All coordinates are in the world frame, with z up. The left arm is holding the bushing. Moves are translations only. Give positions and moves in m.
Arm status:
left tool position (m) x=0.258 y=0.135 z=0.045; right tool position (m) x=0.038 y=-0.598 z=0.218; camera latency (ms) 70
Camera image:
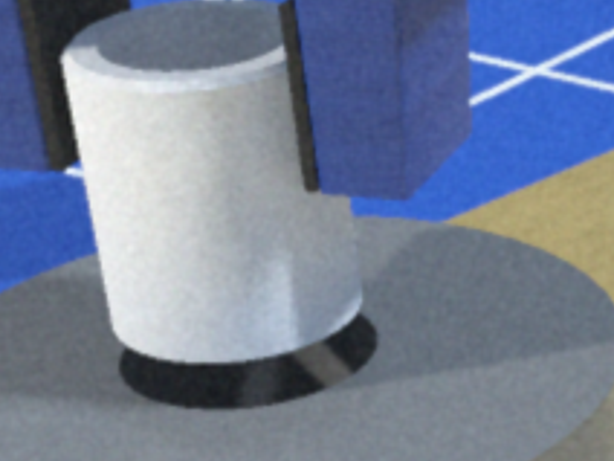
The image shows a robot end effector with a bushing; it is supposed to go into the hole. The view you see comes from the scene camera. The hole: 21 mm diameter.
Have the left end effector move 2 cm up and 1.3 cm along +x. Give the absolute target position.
x=0.271 y=0.135 z=0.065
